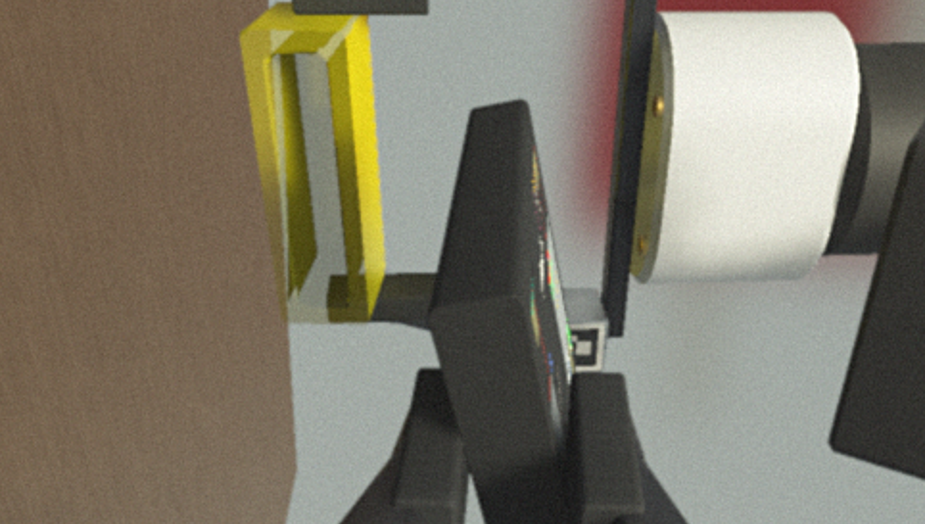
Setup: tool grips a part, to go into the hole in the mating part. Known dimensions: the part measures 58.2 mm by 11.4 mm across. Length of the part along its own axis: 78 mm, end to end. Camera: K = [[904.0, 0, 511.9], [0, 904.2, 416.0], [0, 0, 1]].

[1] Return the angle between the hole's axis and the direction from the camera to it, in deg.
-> 25
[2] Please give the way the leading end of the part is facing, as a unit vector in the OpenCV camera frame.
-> [0.02, -0.57, 0.82]
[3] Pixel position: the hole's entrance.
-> [310, 191]
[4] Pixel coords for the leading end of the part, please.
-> [526, 247]
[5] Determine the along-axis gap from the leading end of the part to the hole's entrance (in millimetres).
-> 28
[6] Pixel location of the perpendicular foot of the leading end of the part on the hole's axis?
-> [282, 241]
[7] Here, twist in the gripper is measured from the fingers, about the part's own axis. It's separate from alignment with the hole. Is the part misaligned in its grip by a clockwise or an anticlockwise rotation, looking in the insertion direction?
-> Anticlockwise
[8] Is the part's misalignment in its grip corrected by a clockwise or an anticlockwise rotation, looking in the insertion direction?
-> Clockwise
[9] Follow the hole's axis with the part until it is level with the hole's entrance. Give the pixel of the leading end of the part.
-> [527, 196]
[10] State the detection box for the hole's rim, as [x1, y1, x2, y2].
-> [264, 54, 349, 308]
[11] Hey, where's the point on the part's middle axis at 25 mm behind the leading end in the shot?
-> [524, 305]
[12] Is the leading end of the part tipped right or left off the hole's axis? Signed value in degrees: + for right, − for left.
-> 0
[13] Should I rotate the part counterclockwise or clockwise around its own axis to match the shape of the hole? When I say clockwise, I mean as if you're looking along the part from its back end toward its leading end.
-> Clockwise
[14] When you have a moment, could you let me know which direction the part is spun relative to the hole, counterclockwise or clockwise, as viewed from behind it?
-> Counterclockwise
